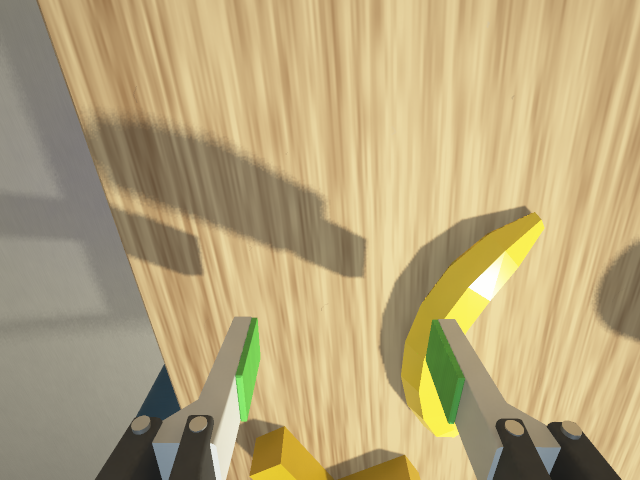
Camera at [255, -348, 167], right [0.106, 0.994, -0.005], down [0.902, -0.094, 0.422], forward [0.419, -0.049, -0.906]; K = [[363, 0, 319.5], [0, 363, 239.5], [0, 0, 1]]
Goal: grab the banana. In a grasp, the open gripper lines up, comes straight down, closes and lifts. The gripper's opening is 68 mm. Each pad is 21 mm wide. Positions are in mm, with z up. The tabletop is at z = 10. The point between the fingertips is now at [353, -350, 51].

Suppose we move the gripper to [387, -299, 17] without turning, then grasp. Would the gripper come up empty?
No
